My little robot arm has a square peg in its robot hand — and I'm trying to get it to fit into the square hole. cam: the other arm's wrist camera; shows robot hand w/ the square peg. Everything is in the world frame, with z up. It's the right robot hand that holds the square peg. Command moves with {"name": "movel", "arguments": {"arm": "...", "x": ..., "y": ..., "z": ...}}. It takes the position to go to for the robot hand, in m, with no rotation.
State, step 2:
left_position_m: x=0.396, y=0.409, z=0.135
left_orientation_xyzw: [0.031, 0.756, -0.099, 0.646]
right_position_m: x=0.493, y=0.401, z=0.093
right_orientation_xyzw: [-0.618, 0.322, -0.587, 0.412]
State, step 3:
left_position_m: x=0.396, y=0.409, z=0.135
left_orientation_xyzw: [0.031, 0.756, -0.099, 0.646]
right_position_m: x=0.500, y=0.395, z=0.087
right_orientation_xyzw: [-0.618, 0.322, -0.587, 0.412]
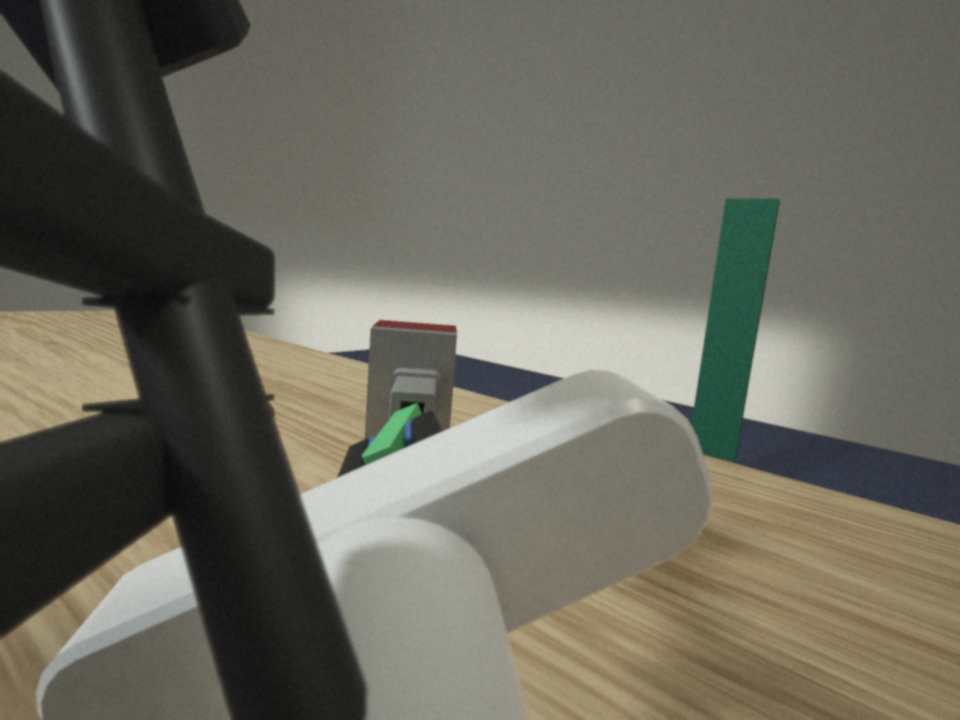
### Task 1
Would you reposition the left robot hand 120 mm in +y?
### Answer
{"name": "movel", "arguments": {"arm": "left", "x": 0.396, "y": 0.529, "z": 0.135}}

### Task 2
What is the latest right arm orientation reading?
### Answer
[-0.618, 0.322, -0.587, 0.412]
